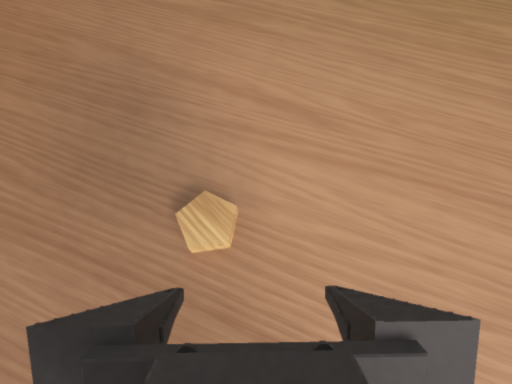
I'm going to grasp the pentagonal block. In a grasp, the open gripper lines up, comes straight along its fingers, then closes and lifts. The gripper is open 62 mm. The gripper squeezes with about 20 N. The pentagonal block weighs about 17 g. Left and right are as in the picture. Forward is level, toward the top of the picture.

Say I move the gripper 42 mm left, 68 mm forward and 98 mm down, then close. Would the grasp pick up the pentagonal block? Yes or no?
Yes

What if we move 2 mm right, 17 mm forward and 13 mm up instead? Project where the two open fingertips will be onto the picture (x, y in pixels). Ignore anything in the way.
(187, 248) and (332, 246)

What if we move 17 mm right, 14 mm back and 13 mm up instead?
(218, 329) and (383, 326)

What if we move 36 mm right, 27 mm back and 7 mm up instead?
(268, 368) and (433, 365)

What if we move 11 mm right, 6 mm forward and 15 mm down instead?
(215, 284) and (339, 282)

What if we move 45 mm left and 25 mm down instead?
(108, 300) and (227, 298)

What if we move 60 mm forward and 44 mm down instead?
(209, 209) and (300, 208)

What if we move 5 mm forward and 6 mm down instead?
(188, 284) and (320, 282)

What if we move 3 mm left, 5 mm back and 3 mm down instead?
(176, 306) and (316, 304)
